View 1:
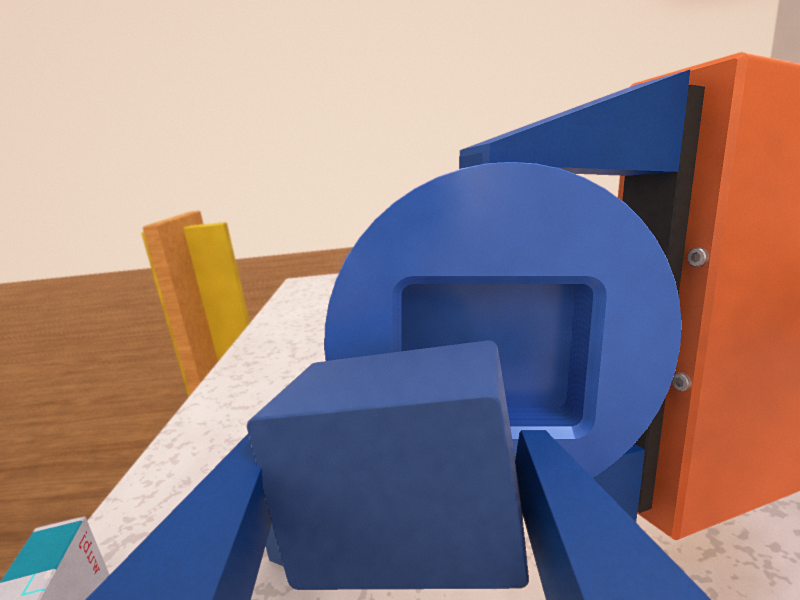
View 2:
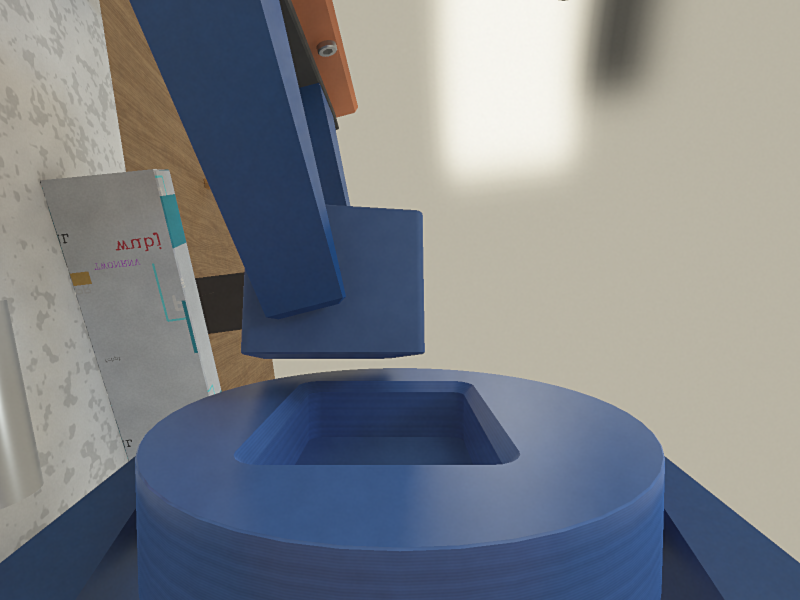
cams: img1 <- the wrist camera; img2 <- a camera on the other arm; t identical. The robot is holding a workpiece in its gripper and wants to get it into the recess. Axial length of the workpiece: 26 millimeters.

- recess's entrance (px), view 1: (496, 360)
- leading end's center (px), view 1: (411, 422)
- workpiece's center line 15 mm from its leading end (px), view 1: (397, 462)
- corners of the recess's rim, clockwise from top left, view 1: (401, 285), (598, 285), (585, 430), (401, 430)
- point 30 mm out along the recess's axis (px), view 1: (538, 426)
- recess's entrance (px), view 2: (382, 410)
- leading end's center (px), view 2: (331, 356)
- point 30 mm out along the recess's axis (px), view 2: (382, 233)
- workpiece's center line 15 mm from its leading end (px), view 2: (332, 286)
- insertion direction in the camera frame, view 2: [0.00, 1.00, 0.05]
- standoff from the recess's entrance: 6.0 mm
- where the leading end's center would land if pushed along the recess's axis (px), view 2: (331, 385)
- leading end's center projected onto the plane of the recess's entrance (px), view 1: (410, 410)
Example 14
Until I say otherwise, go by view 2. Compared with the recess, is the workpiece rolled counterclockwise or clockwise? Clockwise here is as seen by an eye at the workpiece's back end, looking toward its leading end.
counterclockwise
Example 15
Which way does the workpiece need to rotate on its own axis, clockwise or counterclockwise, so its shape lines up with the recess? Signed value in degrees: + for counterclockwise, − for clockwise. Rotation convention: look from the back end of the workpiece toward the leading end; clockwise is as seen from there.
-11
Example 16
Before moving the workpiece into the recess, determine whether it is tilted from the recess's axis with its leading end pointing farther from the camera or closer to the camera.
closer
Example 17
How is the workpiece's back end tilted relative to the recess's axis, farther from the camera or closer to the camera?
farther
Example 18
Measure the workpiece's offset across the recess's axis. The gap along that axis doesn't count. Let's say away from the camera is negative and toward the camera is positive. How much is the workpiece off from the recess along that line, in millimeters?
-19.5 mm
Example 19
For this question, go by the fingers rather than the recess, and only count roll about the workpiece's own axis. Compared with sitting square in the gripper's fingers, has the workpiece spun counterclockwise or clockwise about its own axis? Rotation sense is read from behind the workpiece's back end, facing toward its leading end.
counterclockwise
